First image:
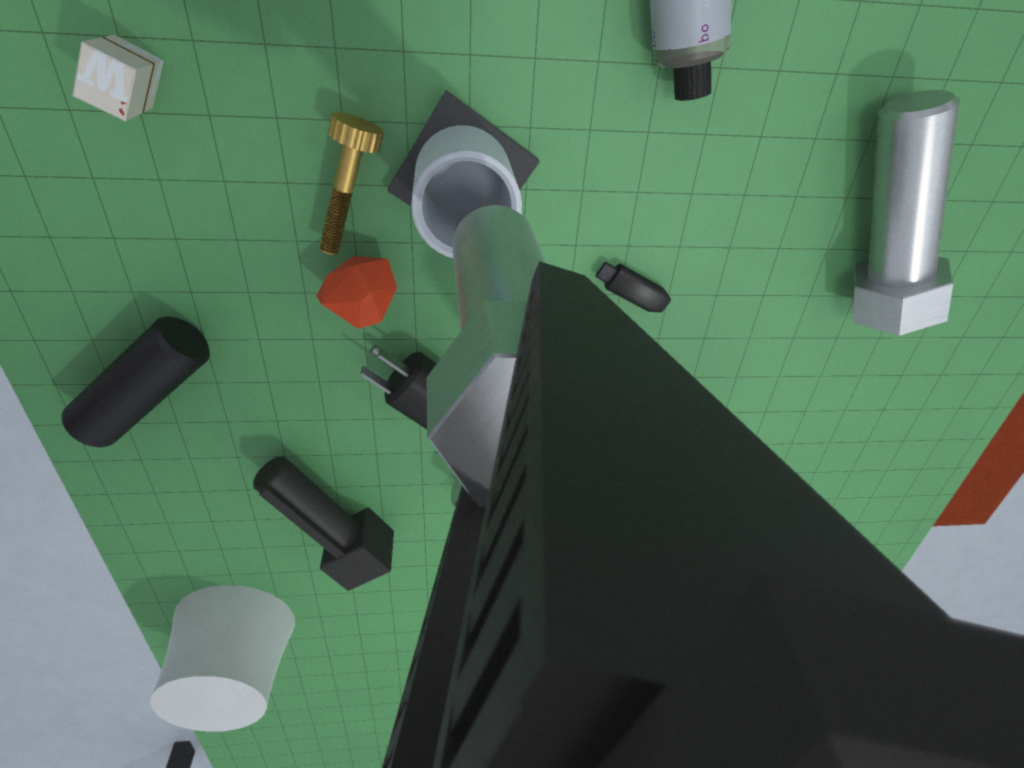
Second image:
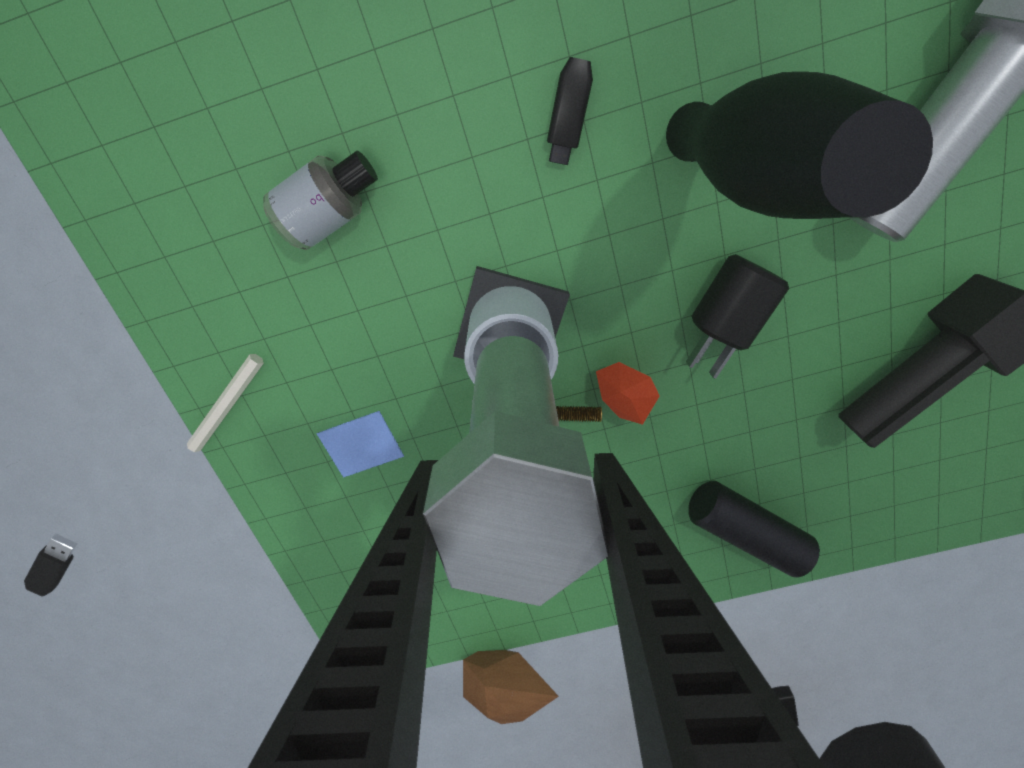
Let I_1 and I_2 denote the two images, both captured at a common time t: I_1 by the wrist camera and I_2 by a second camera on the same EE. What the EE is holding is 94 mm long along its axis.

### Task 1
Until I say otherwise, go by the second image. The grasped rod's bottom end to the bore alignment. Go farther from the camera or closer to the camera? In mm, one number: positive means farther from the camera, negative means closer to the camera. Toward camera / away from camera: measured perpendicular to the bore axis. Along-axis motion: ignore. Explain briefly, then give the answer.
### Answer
The second image: tip at (512, 368), bore at (511, 358)
The first image: tip at (493, 243), bore at (467, 209)
Let g be the gap along the axis, d the offset away from the second image's camera, and s the offset to the right in the second image
s ≈ 0.2 mm
In the second image it looks 3.3 mm out along the axis: 0.39 g + 0.92 d = 3.3
In the first image it looks 11.2 mm out along the axis: 0.32 g - 0.36 d + 0.88 s = 11.2
Solving: g = 26.1 mm, d = -7.5 mm
Final answer: +7.5

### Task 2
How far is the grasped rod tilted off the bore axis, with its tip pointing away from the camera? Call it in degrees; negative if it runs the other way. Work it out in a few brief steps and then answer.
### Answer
Tip at (512, 368)
50 mm back along its center line: (514, 435)
If it were straight, that would be at (515, 439)
The difference has a component of 3.2 px closer to the camera
At about 3.05 px/mm, that's 3.2 / 3.05 = 1.0 mm
Its rear end leans asin(1.0 / 50) = 1° that way, so its tip points farther from the camera
Final answer: +1

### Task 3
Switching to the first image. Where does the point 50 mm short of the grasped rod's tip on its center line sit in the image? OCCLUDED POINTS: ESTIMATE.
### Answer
(512, 322)

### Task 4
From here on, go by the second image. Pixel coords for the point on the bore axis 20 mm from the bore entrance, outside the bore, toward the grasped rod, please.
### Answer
(512, 379)

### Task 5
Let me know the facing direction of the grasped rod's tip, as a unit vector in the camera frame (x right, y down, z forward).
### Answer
[-0.02, -0.42, 0.91]

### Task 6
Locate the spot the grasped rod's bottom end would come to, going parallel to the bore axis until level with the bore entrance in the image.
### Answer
(511, 341)

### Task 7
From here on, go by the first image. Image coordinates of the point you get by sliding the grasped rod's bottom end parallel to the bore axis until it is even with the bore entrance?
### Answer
(487, 215)

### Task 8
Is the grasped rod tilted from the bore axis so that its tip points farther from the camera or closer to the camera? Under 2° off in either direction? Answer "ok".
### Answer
ok

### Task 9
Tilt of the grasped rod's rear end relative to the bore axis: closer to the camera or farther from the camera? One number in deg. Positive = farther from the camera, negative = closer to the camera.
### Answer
0

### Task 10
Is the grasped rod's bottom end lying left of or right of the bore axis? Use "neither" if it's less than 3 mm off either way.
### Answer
Right

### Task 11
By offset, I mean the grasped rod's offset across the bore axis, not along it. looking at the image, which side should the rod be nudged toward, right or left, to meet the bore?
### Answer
left
